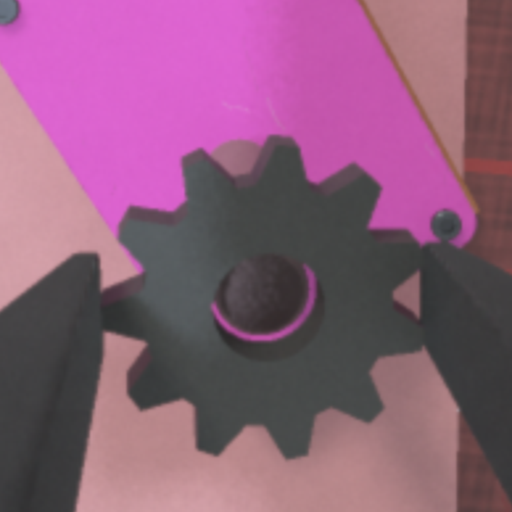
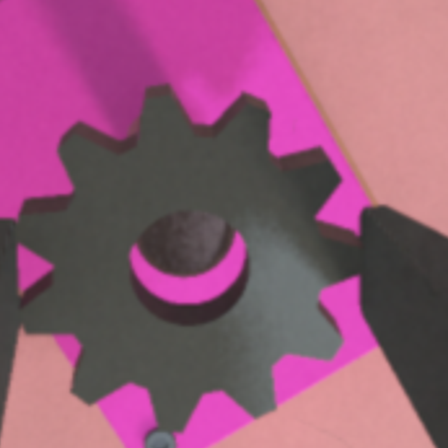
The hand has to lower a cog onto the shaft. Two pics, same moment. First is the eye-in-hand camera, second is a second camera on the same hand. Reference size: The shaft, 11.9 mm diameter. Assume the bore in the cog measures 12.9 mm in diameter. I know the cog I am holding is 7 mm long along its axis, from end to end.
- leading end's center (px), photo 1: (262,289)
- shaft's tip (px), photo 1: (261,292)
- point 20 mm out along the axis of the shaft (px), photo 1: (273,355)
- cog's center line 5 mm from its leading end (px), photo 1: (267,302)
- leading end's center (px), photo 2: (187,248)
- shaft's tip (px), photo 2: (185,229)
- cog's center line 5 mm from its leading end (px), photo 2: (189,262)
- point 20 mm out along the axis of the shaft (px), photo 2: (197,274)
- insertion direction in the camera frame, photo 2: [-0.12, -0.18, 0.98]
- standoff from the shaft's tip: 0.3 cm
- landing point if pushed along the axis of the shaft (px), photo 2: (186,242)
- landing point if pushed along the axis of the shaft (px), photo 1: (261,281)

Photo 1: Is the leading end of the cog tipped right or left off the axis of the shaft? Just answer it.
left

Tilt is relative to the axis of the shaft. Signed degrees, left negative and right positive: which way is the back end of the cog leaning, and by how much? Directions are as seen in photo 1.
+2°

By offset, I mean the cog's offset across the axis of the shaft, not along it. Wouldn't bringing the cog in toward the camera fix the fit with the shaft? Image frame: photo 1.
No

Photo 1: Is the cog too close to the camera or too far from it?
Too close
